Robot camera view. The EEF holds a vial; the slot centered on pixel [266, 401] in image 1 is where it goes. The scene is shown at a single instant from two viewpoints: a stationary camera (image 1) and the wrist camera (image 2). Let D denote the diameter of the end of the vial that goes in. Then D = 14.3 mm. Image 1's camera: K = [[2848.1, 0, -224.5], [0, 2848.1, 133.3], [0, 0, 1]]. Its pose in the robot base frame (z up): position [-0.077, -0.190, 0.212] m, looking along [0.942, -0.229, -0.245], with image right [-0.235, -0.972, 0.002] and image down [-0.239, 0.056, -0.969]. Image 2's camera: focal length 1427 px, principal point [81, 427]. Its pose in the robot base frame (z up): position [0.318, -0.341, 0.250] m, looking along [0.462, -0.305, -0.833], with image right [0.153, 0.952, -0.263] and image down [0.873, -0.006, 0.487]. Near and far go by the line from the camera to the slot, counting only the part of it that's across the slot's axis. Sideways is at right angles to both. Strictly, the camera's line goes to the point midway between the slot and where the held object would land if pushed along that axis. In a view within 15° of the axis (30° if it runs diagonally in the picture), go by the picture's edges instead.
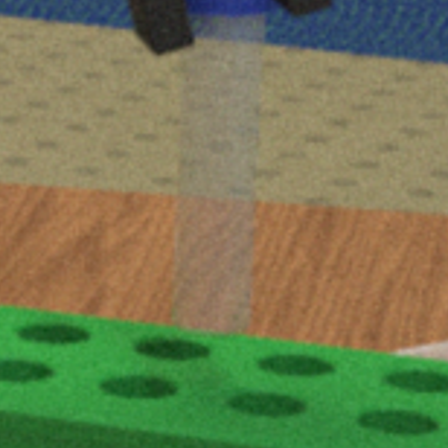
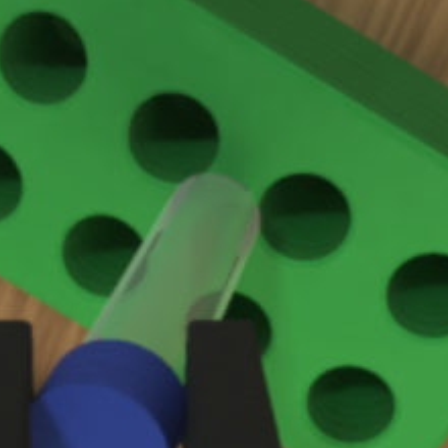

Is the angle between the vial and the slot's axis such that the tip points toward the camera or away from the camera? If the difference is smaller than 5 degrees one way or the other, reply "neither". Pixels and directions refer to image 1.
neither
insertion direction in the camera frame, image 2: [0.26, -0.49, 0.83]
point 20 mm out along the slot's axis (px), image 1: [271, 297]
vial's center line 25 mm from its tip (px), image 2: [180, 282]
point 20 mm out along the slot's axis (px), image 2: [143, 183]
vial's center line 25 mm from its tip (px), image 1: [215, 196]
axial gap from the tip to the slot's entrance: 12.4 mm
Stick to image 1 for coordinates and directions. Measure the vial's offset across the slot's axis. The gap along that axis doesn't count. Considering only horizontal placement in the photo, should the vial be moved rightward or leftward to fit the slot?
It should be moved rightward.
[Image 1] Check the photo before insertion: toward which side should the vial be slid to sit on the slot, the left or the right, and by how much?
The right, 10.8 mm
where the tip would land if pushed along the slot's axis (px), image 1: [207, 390]
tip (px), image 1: [210, 326]
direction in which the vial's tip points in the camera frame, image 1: [0.00, 0.97, 0.24]
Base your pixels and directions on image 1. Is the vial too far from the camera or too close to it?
Too far from the camera, by 4.5 mm.
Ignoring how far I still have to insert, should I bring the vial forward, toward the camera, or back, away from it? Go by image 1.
I should bring it forward.
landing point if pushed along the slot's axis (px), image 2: [228, 187]
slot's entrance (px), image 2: [172, 140]
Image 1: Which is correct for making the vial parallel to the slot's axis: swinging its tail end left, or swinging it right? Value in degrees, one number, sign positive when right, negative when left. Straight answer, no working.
0
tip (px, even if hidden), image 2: [214, 215]
